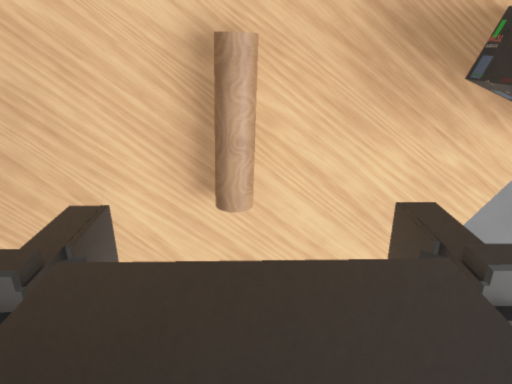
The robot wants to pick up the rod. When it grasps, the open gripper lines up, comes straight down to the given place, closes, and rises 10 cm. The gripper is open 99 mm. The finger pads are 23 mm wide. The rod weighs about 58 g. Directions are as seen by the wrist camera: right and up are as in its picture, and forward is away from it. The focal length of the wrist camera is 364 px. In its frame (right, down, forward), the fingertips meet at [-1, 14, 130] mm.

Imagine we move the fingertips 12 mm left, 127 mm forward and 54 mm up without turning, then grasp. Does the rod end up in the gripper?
No.
